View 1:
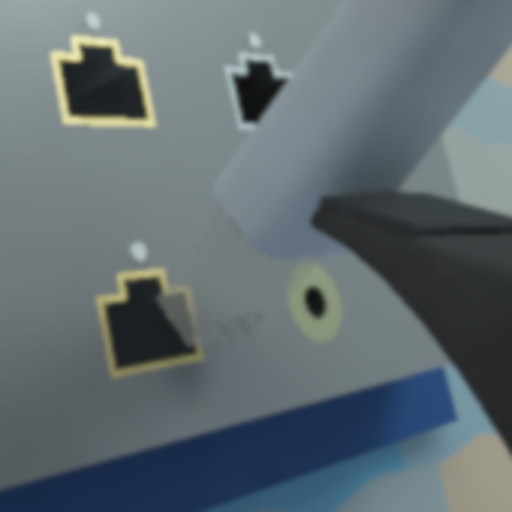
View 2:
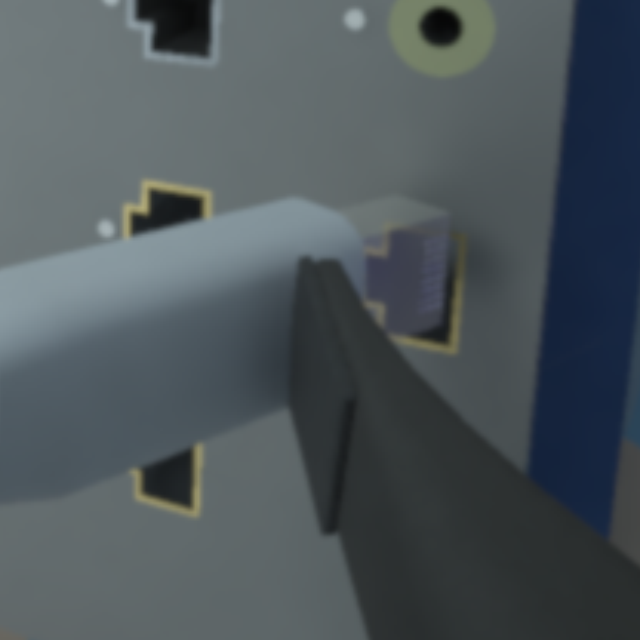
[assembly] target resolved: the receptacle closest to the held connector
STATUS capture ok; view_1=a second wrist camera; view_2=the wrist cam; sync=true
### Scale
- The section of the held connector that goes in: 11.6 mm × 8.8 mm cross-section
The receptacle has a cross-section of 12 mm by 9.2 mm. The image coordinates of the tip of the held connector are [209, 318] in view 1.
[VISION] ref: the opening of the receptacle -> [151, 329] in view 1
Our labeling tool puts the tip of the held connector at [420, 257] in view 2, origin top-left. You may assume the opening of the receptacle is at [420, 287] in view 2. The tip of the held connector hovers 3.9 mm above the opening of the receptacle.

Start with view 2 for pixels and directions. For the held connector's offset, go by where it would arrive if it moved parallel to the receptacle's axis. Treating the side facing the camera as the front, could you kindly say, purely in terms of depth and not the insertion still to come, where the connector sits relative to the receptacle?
In front of it
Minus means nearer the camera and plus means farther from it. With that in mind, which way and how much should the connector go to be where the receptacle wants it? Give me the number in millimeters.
+4.8 mm
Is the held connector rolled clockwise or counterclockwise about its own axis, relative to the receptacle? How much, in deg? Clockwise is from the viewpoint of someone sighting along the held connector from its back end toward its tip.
Counterclockwise, 1°
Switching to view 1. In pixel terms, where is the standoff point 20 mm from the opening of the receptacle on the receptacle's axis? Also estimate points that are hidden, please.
[286, 284]
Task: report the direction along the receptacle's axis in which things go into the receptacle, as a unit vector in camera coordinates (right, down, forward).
[-0.75, 0.36, 0.56]
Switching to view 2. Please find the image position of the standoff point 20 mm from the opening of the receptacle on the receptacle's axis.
[384, 373]
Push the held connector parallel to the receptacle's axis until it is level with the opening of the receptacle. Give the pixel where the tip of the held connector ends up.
[426, 244]
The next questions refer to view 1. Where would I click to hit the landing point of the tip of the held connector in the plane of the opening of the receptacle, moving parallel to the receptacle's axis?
[184, 326]
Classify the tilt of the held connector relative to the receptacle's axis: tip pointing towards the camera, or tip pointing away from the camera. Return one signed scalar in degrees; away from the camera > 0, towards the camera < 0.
-5
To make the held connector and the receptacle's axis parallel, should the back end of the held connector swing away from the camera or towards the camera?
Towards
